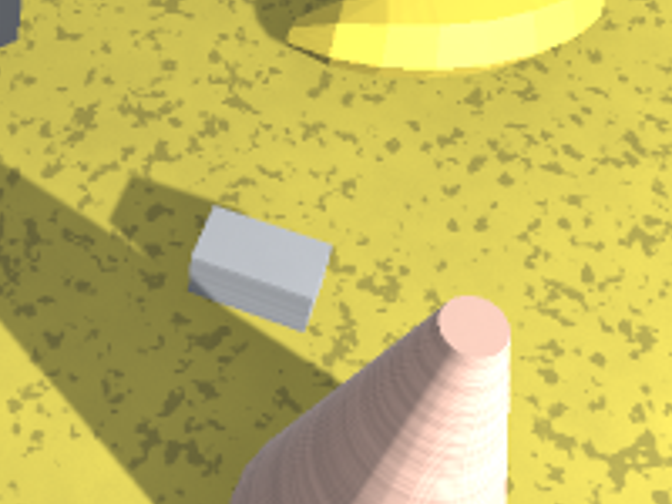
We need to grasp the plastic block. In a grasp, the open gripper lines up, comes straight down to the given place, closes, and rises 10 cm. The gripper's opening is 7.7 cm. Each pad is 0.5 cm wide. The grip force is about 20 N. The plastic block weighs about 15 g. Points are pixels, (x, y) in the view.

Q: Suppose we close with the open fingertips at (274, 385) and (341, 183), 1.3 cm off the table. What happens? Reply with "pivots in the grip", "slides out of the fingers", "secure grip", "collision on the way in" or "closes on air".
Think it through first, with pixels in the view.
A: Way in: clear.
The fingers overlap it by 0.8 cm from their tips.
Width at the pads: 1.9 cm
Once gripped, the pads press on it head-on.
Weight: about 15 g
Center of mass: (258, 268), 1.6 cm horizontally from the middle of where it's gripped
The pads can hold that.
Answer: secure grip
